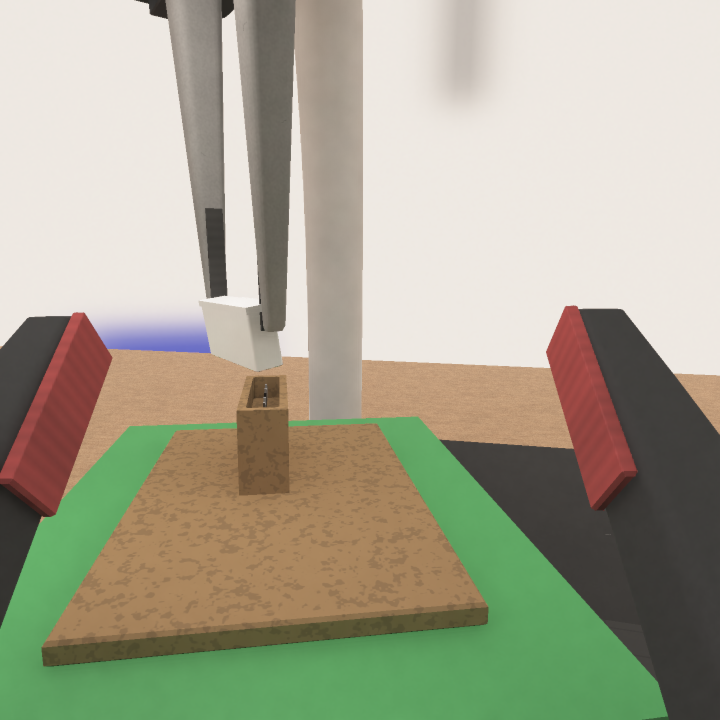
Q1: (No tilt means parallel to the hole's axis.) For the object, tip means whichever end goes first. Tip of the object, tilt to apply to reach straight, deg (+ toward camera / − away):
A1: 2.8°
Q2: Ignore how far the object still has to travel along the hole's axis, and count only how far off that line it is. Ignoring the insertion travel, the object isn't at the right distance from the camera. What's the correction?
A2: Bring it closer to the camera.
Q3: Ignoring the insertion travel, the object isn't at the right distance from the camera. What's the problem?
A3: It's too far from the camera.
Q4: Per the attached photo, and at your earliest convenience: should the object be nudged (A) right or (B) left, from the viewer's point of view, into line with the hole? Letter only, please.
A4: A
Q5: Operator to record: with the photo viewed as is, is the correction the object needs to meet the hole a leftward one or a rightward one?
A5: Rightward
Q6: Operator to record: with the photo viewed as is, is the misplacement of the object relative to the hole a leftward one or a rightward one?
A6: Leftward
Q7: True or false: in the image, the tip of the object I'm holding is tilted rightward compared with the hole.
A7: True
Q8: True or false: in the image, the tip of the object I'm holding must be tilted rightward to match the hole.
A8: False
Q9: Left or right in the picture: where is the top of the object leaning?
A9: Left
